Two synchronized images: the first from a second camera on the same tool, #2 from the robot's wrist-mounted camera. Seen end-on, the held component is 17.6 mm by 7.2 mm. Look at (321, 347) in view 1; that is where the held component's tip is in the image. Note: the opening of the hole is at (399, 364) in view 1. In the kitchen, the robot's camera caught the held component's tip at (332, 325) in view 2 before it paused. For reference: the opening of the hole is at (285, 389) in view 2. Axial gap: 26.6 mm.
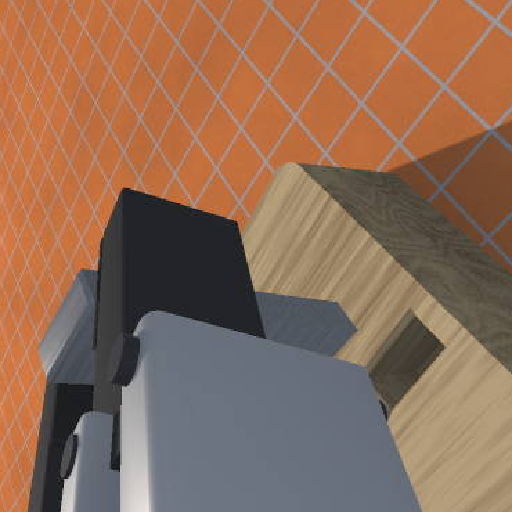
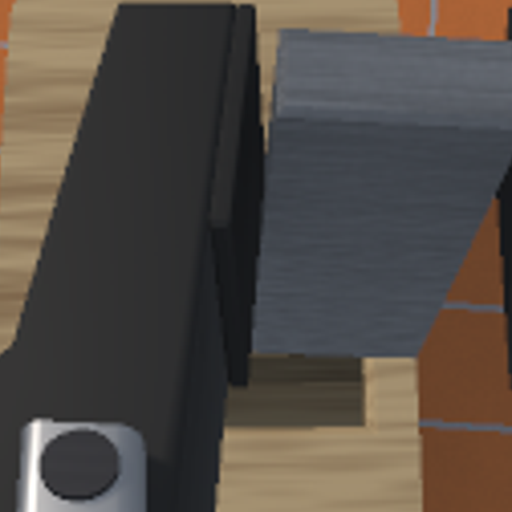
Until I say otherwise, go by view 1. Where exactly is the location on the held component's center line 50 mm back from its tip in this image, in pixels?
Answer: (94, 329)
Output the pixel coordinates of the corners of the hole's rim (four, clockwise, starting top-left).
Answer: (411, 315), (442, 347), (388, 410), (361, 378)
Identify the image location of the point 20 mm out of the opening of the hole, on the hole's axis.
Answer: (335, 371)
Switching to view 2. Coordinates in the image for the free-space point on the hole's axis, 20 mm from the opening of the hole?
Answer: (280, 354)
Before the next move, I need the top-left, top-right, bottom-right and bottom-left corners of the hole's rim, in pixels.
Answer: (204, 353), (364, 350), (366, 424), (205, 427)
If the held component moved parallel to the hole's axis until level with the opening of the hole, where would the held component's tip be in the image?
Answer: (331, 375)
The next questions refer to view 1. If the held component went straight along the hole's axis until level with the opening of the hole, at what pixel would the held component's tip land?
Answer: (410, 339)
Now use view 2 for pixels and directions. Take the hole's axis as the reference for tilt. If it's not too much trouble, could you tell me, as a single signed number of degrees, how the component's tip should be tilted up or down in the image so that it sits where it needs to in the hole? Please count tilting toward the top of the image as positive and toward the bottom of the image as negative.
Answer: +5°
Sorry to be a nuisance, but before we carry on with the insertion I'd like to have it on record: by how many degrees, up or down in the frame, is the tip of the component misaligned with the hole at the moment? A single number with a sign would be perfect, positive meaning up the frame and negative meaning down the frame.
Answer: -5°
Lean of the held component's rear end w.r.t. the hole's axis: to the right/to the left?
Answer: right
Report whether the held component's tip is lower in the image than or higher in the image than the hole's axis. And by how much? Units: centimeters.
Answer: higher, 0.18 cm
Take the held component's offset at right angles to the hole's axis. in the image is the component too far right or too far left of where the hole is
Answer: too far right
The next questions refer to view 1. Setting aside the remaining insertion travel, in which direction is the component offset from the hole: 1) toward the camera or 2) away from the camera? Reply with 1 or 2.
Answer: 1
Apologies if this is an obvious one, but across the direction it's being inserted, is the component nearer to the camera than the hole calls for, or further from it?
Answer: nearer
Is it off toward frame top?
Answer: Yes
